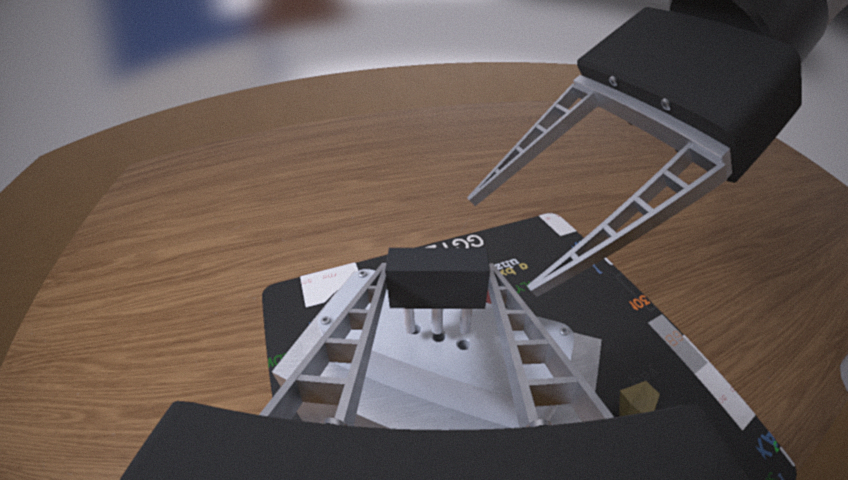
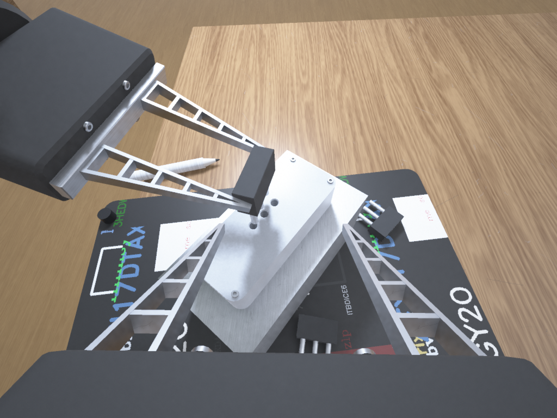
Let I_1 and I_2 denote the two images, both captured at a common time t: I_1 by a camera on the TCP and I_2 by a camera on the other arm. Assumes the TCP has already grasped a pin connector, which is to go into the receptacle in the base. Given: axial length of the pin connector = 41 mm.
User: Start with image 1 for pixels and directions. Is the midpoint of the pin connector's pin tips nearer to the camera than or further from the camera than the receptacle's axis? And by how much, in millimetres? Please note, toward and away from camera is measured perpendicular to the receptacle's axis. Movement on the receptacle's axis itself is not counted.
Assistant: Nearer, 2.3 mm
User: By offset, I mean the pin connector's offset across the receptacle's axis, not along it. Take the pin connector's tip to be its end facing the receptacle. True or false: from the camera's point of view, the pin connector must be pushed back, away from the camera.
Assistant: True
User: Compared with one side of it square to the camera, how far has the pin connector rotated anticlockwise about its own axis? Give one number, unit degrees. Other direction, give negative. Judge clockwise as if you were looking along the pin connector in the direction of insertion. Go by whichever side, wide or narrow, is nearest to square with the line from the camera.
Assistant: 0
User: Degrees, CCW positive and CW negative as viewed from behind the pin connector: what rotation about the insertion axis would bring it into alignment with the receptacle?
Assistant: -22°
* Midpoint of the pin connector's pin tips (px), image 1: [437, 329]
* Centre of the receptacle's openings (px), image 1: [439, 336]
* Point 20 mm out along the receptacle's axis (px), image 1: [439, 307]
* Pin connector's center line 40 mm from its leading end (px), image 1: [437, 260]
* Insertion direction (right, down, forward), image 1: [0.01, 0.79, 0.62]
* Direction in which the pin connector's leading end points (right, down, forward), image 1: [0.01, 0.79, 0.62]
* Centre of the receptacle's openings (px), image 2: [264, 213]
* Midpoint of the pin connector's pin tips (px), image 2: [260, 206]
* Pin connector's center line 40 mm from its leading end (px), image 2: [254, 171]
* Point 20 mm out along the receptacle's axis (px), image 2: [261, 198]
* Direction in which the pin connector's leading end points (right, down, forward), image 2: [0.03, 0.50, 0.86]
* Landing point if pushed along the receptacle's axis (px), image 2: [261, 212]
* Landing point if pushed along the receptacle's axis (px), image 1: [437, 340]
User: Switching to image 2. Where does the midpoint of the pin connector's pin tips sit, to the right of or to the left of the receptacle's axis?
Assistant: Left
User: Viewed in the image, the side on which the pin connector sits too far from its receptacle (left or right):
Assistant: Left
